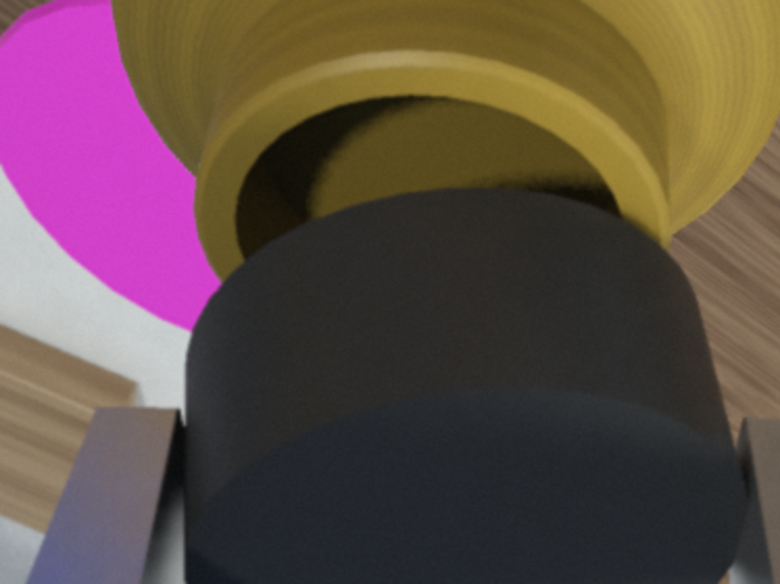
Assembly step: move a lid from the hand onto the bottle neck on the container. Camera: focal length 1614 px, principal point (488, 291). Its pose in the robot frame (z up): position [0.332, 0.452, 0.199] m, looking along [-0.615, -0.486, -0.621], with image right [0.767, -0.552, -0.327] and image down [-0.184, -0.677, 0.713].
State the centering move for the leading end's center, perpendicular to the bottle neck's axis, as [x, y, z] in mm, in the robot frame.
[5.6, 10.6, 0.2]
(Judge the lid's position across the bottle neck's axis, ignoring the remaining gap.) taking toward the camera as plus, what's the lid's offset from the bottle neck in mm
-11.7 mm
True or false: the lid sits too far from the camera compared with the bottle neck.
True
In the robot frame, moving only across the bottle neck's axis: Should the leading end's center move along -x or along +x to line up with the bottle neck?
+x
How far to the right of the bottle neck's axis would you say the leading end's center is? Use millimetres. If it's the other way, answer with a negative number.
+2.7
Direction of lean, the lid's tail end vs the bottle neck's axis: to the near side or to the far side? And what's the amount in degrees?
Far side, 1°
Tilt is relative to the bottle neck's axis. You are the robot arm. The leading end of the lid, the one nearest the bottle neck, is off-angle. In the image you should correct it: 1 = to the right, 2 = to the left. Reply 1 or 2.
1
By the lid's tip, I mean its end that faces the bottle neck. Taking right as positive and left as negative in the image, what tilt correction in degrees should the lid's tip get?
10°
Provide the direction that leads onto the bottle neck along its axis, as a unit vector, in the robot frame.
[-0.23, 0.14, -0.96]
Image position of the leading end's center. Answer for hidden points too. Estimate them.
(446, 364)
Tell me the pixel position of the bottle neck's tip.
(430, 243)
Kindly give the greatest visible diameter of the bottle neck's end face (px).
460 px
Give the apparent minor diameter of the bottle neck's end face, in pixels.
318 px
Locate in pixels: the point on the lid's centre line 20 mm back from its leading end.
(468, 546)
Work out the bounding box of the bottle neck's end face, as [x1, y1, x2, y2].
[201, 67, 658, 386]
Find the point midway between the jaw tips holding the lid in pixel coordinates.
(461, 448)
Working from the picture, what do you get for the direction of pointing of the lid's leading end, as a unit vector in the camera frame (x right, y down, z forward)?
[-0.11, -0.76, 0.64]
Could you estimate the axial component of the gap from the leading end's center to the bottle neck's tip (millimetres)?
4.4 mm
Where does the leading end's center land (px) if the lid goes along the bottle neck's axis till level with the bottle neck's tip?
(450, 329)
